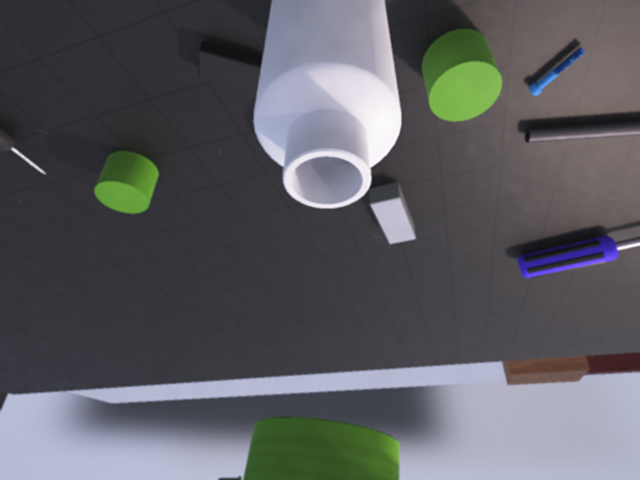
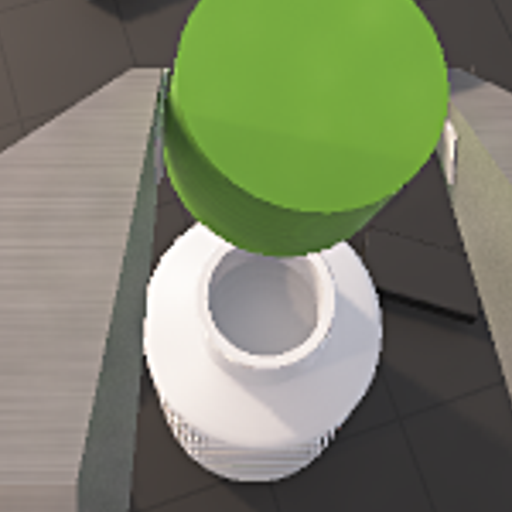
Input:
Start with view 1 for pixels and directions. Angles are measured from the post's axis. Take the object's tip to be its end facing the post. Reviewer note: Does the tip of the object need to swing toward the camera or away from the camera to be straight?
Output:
The tip needs to swing 3.4° toward the camera.
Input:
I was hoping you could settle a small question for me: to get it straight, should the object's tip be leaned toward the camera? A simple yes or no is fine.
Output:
Yes
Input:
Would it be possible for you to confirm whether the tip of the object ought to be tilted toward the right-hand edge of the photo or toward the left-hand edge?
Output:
It ought to be tilted toward the left-hand edge.
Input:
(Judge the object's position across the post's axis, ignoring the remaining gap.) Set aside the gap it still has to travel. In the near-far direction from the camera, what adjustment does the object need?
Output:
Move it nearer the camera.
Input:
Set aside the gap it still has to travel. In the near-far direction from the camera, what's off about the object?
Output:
It's too far from the camera.
